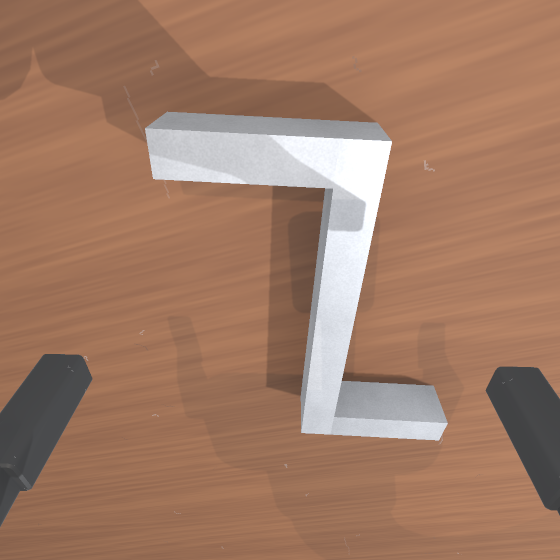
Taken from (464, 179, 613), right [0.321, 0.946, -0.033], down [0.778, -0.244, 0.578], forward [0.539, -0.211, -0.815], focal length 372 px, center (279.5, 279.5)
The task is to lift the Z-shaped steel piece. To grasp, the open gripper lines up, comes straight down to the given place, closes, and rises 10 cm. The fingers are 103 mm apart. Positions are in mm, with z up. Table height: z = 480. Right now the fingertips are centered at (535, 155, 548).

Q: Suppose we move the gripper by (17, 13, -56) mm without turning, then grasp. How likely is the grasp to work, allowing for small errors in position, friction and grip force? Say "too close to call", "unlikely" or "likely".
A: likely
